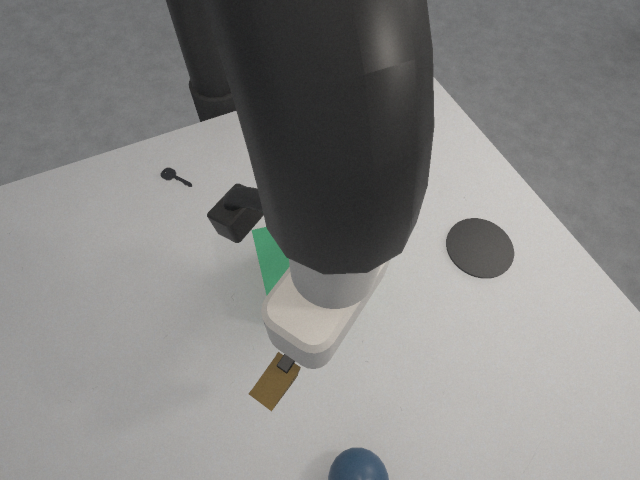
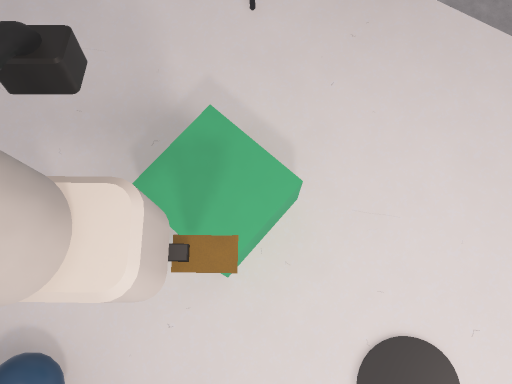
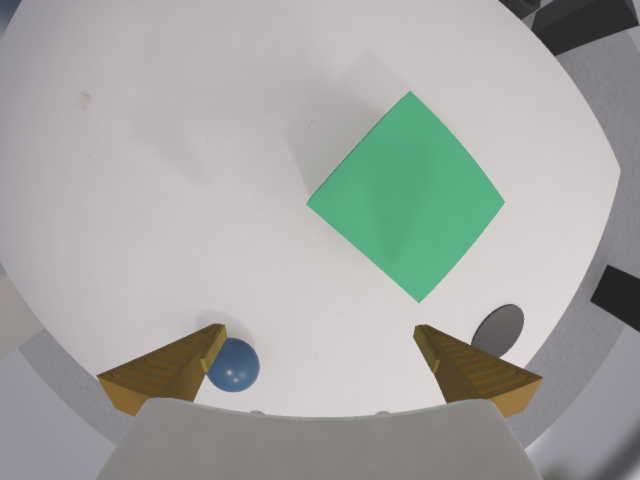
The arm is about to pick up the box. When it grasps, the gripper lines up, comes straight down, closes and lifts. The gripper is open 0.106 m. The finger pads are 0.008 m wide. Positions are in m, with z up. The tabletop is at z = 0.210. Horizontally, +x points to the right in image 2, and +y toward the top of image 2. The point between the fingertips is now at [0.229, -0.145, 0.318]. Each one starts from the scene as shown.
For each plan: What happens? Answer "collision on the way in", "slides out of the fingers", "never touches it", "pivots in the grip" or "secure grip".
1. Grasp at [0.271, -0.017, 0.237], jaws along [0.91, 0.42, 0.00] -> slides out of the fingers
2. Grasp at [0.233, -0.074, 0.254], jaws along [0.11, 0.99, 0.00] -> slides out of the fingers
